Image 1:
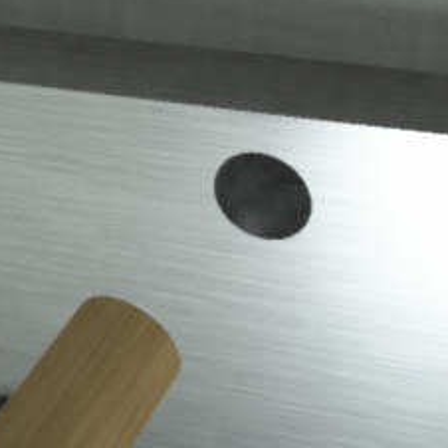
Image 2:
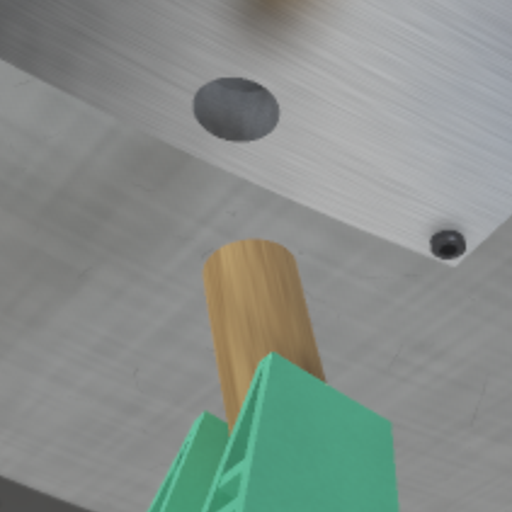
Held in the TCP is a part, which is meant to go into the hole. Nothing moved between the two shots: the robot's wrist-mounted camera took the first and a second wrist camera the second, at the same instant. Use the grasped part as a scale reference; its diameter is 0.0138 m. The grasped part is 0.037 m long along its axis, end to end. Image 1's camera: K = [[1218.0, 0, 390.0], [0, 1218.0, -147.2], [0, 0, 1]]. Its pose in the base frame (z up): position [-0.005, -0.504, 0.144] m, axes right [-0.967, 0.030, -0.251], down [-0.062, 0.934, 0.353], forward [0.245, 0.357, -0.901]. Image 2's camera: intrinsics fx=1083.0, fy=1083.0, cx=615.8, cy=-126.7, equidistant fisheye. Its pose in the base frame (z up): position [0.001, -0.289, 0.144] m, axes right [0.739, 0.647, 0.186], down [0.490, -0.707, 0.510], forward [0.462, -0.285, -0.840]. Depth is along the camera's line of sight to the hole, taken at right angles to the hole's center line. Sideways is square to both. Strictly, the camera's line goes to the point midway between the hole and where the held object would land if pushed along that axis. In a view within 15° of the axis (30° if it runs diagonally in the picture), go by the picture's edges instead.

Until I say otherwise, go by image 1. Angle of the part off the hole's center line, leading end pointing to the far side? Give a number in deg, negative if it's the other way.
-11

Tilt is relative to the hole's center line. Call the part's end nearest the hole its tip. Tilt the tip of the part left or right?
Left
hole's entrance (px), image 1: x=262, y=196
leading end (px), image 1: x=128, y=340
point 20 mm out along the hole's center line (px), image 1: x=205, y=296
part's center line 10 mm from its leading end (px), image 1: x=78, y=412
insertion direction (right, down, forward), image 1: [0.25, -0.35, 0.90]
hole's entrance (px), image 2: x=236, y=110
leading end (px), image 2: x=250, y=271
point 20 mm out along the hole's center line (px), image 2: x=225, y=202
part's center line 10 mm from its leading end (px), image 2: x=260, y=325
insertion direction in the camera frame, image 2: [-0.19, -0.51, 0.84]
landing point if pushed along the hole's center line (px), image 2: x=261, y=127
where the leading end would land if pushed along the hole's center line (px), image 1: x=225, y=185

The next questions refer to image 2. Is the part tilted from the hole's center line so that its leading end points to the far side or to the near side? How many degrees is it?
4 degrees to the far side

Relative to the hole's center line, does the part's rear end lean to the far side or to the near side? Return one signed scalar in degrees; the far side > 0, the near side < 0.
-4
